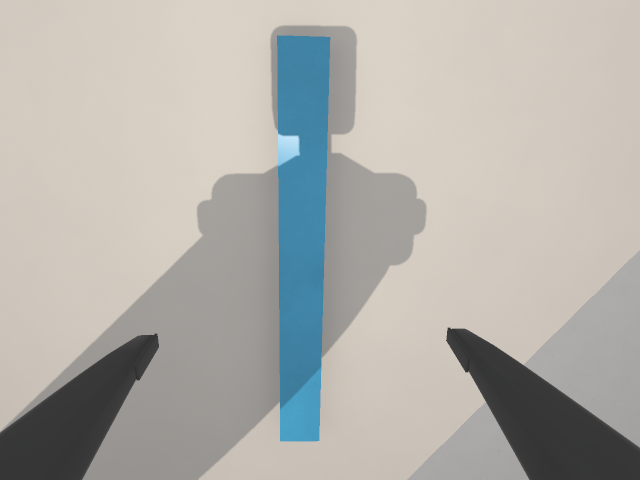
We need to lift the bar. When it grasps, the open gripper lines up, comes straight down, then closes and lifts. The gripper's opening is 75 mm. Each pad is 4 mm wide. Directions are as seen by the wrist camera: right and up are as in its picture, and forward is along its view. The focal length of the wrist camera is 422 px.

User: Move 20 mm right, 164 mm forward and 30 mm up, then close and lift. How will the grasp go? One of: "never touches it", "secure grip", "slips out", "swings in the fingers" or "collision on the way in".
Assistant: collision on the way in

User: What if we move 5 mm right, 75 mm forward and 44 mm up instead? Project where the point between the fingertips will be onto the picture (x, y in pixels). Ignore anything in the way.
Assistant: (322, 197)

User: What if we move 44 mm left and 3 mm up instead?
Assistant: (137, 324)

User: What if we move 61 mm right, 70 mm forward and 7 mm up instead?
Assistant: (453, 284)

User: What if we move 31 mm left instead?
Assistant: (185, 337)
